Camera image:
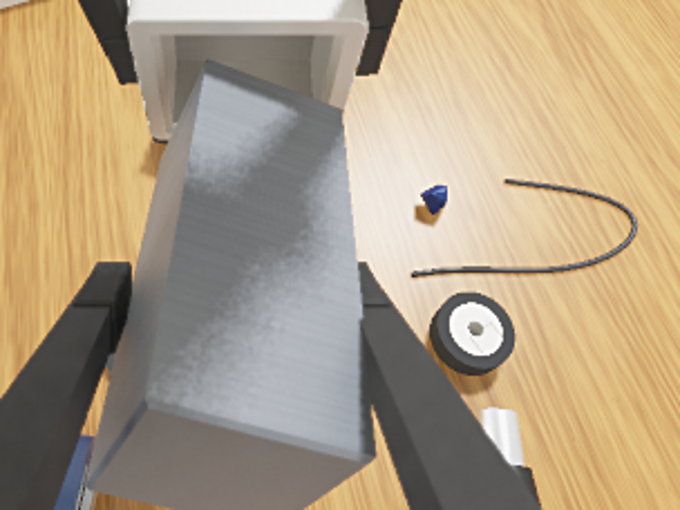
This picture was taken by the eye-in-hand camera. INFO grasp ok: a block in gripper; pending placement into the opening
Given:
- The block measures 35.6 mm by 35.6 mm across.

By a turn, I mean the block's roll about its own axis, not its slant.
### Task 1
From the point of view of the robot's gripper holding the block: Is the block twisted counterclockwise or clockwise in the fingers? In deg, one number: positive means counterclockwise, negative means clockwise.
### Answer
-22

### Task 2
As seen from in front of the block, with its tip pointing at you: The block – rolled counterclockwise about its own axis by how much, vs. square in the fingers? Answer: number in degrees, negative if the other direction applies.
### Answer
22

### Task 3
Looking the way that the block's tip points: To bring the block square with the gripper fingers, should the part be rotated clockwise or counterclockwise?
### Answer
Counterclockwise

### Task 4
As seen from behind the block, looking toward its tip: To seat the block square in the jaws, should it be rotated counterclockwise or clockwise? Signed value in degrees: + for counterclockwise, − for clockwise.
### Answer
22
